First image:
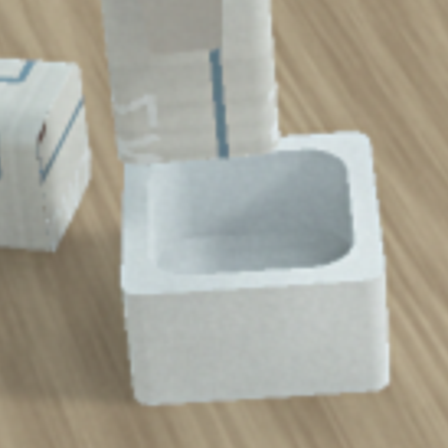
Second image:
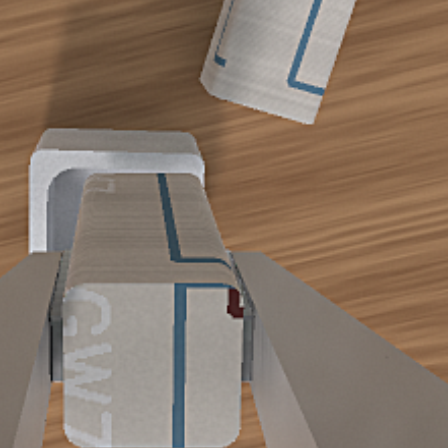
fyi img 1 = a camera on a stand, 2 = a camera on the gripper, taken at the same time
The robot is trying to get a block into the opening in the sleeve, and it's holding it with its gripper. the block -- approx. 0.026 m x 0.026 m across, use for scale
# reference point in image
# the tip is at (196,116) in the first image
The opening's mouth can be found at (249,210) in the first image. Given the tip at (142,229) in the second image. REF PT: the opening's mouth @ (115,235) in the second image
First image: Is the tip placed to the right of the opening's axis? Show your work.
Tip at (196,116), opening at (249,210)
Gap along the axis ≈ 15.2 mm
Pushed straight in, it lands at (203,192)
Its miss has a component of 44.6 px left
Scale that way ≈ 6.05 px/mm
Offset = 44.6 / 6.05 = 7.4 mm
=> no

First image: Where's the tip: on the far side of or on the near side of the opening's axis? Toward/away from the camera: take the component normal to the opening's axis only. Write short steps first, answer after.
The first image: tip at (196,116), opening at (249,210)
The second image: tip at (142,229), opening at (115,235)
Let g be the gap along the axis, d the offset away from the first image's camera, and s the offset to the right in the first image
s ≈ -7.4 mm
In the first image it looks 16.0 mm out along the axis: 0.81 g + 0.58 d + 0.01 s = 16.0
In the second image it looks 6.0 mm across the axis (right is positive): 1.0 d + 0.05 s = 6.0
Solving: g = 15.3 mm, d = 6.4 mm
=> far side

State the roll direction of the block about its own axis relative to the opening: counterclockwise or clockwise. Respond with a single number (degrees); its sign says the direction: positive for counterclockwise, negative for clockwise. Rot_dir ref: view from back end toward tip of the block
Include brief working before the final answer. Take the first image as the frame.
Across its tip, its midline runs from (117,122) to (275,109)
Matched to the opening, that would run from (117,121) to (275,110)
So it's rolled about 2° counterclockwise
=> 2
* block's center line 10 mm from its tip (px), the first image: (191,64)
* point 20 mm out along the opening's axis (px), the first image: (241,108)
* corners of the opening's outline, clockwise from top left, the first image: (148,159), (345,146), (357,264), (147,278)
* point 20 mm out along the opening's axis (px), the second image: (113,270)
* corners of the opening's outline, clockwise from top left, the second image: (47,167), (186,171), (180,301), (46,297)
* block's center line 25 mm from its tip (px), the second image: (146,280)
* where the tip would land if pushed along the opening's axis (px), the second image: (141,206)
